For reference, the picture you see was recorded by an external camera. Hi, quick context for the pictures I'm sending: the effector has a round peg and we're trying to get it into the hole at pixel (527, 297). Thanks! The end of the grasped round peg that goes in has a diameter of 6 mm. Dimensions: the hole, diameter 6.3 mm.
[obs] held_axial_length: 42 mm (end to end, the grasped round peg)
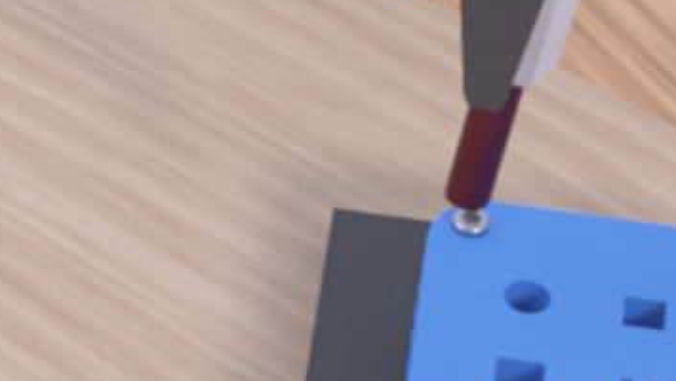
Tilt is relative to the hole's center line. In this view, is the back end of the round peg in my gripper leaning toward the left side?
No

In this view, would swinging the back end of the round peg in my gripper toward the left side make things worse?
No

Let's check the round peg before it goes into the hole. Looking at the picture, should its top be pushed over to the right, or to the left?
Left

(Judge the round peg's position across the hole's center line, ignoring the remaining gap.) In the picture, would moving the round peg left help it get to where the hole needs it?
No

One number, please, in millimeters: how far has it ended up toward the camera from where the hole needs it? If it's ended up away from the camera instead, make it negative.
+3 mm
